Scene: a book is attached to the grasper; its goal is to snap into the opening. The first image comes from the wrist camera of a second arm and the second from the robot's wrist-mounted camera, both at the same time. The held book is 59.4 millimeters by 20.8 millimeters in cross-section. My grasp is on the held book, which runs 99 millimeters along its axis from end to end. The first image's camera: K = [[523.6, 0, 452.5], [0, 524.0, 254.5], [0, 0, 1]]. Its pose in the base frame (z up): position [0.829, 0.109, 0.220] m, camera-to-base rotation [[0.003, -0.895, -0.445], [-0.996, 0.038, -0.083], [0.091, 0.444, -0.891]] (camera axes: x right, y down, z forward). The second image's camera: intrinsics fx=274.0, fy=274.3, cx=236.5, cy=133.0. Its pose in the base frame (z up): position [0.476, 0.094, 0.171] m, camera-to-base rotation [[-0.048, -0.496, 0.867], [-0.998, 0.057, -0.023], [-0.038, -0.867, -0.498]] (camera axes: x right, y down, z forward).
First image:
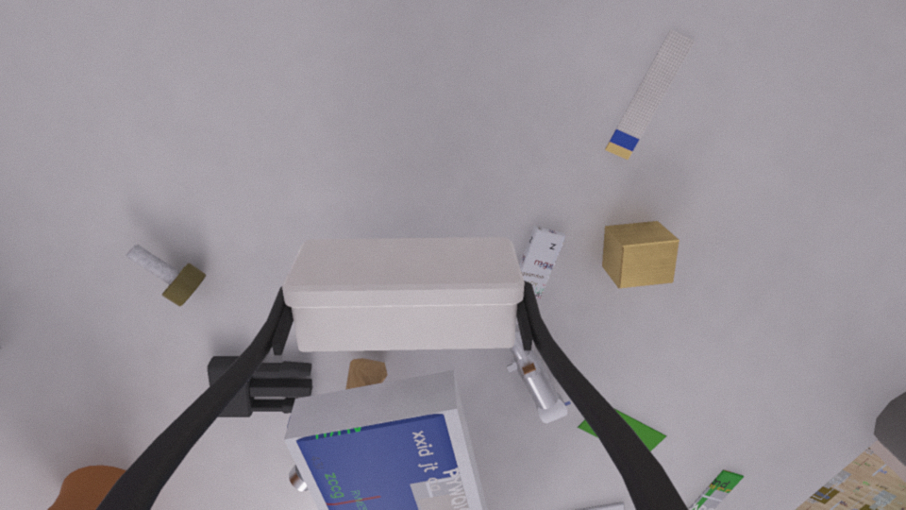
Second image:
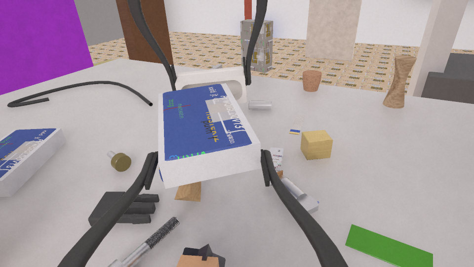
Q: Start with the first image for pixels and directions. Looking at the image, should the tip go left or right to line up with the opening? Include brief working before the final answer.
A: Tip at (370, 403), opening at (408, 322)
Gap along the axis ≈ 28.0 mm
Pushed straight in, it lands at (364, 338)
Its miss has a component of 45.2 px left
Scale that way ≈ 3.09 px/mm
Offset = 45.2 / 3.09 = 14.6 mm
So: Right

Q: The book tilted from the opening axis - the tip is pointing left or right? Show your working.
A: Tip at (370, 403)
50 mm back along its center line: (403, 496)
If it were straight, that would be at (379, 498)
The difference has a component of 24.4 px right
At about 2.59 px/mm, that's 24.4 / 2.59 = 9.4 mm
Its tail end leans asin(9.4 / 50) = 11° that way, so its tip points left
So: Left

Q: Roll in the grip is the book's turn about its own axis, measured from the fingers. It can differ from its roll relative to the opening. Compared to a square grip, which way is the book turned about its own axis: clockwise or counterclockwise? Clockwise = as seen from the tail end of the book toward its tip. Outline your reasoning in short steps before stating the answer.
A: Across its tip, its midline runs from (288, 418) to (453, 388)
Square in the fingers, that would run from (287, 423) to (453, 383)
So it's rolled about 5° counterclockwise
So: Counterclockwise

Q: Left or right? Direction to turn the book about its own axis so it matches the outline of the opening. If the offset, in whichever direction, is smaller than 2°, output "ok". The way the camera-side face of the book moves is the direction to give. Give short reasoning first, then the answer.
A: Across its tip, its midline runs from (288, 418) to (453, 388)
Matched to the opening, that would run from (288, 417) to (453, 390)
So it's rolled about 1° right
So: ok

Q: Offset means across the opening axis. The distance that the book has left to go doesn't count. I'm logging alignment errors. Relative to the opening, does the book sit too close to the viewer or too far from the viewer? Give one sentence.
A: It sits too close to the viewer.

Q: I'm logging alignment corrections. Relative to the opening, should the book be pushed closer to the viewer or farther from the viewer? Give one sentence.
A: It should be pushed farther from the viewer.
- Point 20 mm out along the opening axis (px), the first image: (410, 368)
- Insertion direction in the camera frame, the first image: [0.01, -0.88, -0.48]
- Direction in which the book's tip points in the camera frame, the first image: [-0.18, -0.86, -0.48]
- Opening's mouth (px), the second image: (211, 92)
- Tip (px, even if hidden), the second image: (193, 98)
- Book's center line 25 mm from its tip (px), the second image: (197, 110)
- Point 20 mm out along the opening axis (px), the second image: (211, 101)
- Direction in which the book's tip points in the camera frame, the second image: [-0.24, -0.50, 0.83]
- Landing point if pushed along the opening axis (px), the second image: (196, 86)
